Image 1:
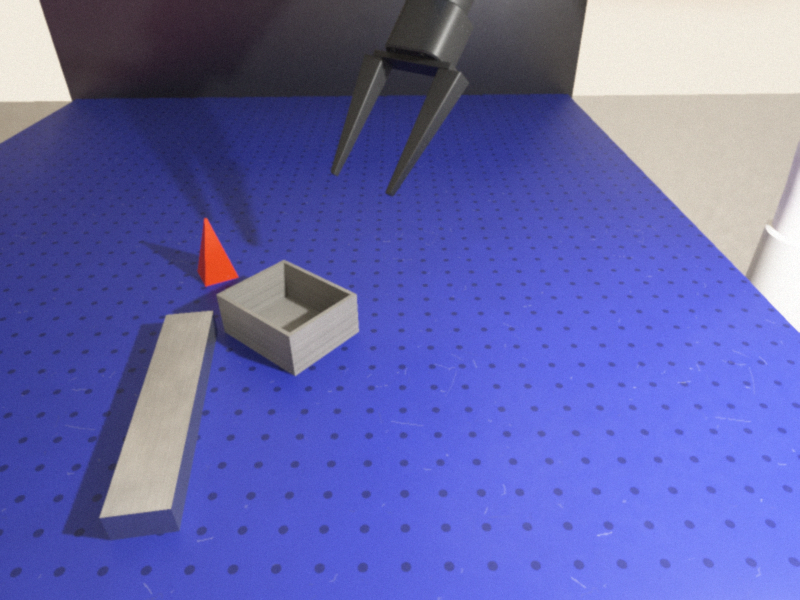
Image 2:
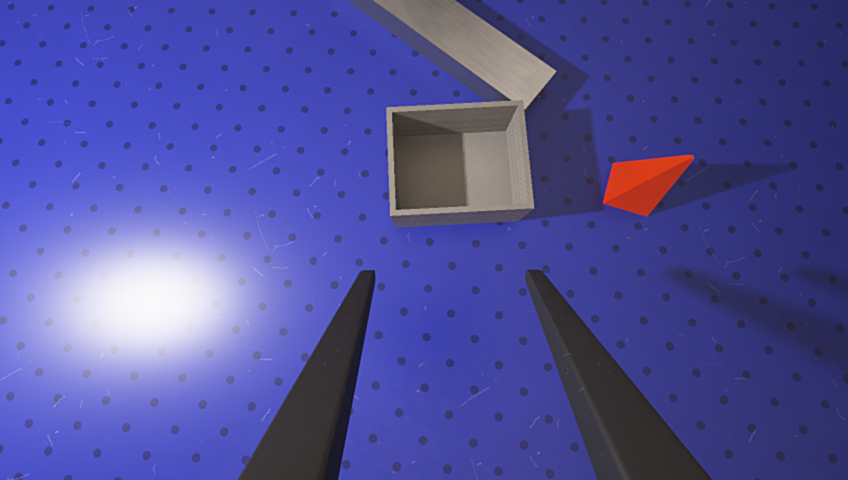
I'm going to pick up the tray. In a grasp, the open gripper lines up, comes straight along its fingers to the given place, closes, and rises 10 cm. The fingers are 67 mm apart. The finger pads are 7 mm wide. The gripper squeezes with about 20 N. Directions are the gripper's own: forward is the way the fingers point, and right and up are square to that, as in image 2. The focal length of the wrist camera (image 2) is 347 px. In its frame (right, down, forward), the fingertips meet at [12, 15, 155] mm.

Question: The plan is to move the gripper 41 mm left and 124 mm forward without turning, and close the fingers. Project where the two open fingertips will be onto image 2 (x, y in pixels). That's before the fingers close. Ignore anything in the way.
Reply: [341, 175] and [430, 175]

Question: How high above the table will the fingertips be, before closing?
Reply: 33 mm

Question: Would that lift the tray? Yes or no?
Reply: Yes

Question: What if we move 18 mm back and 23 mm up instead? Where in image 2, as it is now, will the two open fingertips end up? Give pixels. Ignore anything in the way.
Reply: [364, 253] and [546, 253]

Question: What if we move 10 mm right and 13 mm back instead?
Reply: [395, 293] and [557, 293]

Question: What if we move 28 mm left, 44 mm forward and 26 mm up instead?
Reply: [327, 182] and [457, 181]

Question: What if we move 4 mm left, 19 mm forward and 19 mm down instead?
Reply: [375, 282] and [503, 282]

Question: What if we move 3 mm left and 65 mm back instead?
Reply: [337, 412] and [572, 412]

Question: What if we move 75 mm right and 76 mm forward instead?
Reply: [508, 201] and [614, 201]

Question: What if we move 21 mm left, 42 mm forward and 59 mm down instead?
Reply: [358, 309] and [462, 309]

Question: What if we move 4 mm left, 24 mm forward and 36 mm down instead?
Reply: [378, 300] and [498, 300]
